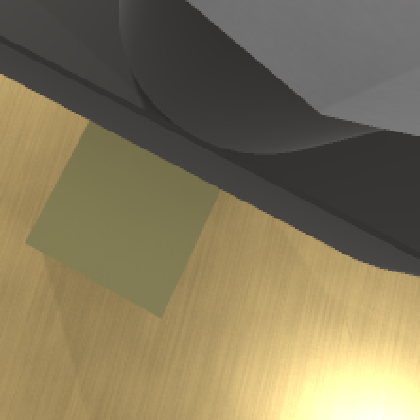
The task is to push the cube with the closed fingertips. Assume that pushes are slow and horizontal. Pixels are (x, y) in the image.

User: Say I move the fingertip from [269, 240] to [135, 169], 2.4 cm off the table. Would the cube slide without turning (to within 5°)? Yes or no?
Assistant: No
